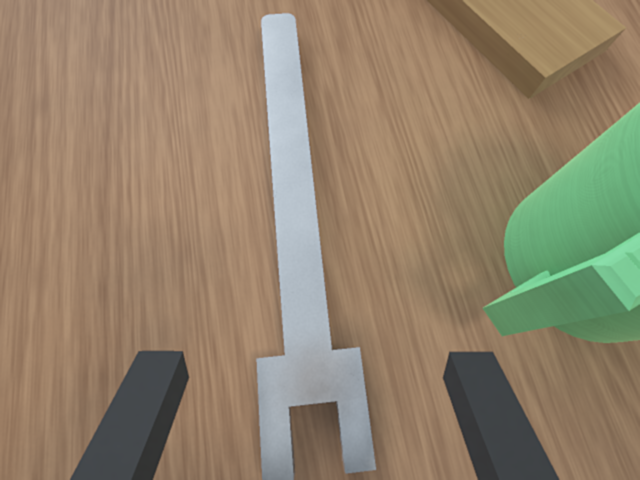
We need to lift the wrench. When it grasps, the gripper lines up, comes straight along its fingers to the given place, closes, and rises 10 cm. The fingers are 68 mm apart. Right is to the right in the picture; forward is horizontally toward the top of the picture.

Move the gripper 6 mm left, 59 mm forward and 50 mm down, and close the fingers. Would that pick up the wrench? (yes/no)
yes
